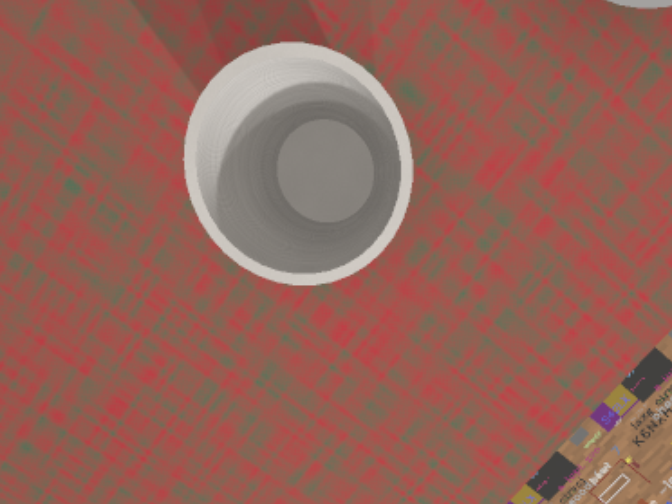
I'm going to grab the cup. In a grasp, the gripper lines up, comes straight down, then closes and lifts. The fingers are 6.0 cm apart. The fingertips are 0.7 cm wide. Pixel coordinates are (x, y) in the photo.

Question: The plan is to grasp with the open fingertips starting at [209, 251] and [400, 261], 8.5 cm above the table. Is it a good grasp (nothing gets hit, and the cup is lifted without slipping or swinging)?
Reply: No
